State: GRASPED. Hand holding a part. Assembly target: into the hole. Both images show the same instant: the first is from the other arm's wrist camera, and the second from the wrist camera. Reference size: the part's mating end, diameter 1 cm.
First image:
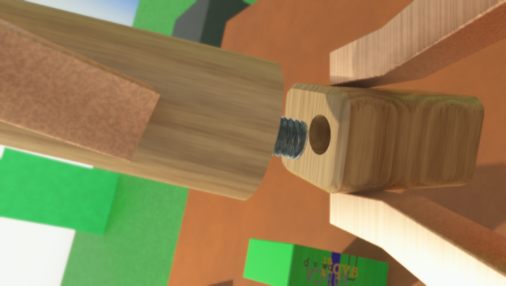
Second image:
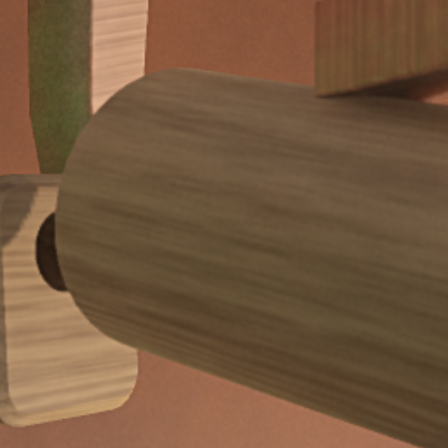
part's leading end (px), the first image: (300,140)
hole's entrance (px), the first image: (319,134)
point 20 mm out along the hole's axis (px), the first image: (250,134)
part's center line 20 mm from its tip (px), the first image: (221,122)
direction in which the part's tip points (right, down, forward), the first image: [0.94, 0.21, 0.25]
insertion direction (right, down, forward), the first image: [0.92, -0.01, 0.40]
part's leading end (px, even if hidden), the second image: (117,197)
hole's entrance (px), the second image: (65,250)
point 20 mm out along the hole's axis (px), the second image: (183,247)
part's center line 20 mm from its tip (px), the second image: (222,223)
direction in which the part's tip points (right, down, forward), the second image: [-0.54, -0.19, 0.82]
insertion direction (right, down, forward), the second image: [-0.69, 0.00, 0.72]
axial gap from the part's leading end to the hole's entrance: 9.3 mm
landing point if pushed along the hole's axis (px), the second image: (65,201)
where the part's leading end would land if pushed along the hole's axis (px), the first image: (332,140)
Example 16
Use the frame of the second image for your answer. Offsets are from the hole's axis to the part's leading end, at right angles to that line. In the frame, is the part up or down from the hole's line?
It's up from the line in the frame.
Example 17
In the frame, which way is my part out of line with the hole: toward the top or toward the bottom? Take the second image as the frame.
top
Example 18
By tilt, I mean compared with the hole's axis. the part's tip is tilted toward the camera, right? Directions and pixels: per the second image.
no
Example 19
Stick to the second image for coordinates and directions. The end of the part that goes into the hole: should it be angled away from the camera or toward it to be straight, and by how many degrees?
Toward the camera, 11°
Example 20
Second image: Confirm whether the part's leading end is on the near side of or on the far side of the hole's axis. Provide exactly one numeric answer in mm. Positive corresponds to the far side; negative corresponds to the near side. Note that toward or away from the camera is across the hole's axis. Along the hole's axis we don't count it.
0.5
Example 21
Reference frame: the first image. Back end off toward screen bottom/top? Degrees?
Toward screen top, 13°
